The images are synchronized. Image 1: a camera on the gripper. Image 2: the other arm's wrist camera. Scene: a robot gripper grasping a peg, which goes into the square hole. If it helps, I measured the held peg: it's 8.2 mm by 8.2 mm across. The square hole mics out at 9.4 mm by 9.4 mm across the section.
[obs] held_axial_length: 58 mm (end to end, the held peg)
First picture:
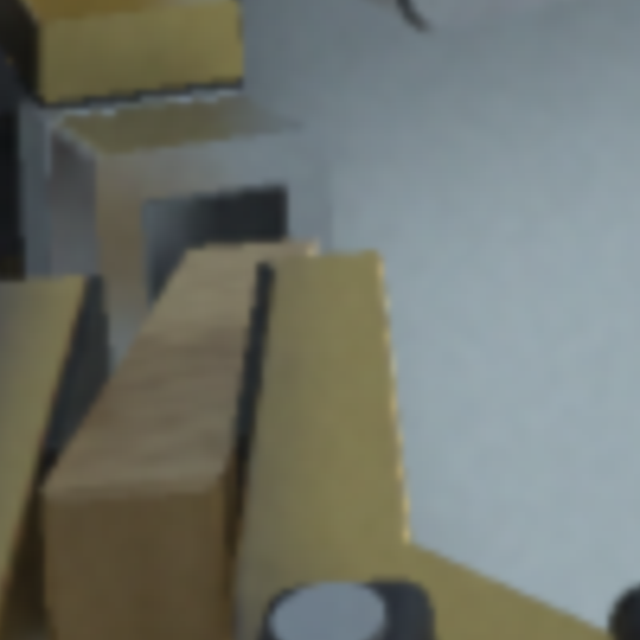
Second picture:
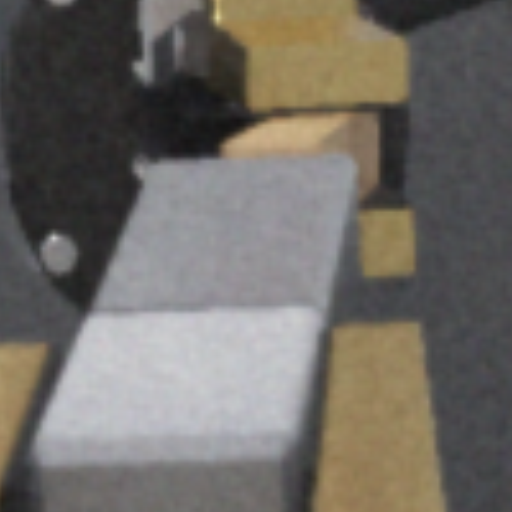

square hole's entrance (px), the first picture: (218, 272)
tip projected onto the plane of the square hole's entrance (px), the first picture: (219, 280)
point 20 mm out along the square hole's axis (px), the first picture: (281, 324)
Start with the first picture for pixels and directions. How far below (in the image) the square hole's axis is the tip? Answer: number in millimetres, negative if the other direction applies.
0.5
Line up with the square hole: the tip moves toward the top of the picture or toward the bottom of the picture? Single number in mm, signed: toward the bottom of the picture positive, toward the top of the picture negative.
-0.5
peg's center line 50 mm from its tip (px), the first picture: (157, 537)
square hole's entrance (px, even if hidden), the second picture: (257, 264)
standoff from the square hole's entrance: 12.7 mm
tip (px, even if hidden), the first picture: (257, 312)
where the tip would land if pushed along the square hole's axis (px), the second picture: (251, 264)
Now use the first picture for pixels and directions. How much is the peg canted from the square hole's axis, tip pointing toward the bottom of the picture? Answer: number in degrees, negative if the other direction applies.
-2
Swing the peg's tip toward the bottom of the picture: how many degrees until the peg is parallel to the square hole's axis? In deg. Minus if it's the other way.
2
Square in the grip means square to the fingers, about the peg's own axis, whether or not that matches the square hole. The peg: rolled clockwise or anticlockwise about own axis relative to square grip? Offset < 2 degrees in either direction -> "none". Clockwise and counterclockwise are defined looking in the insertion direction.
none
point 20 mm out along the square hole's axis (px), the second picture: (287, 159)
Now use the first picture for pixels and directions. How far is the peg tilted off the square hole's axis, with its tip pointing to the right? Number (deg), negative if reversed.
17
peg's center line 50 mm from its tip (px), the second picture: (333, 146)
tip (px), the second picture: (271, 195)
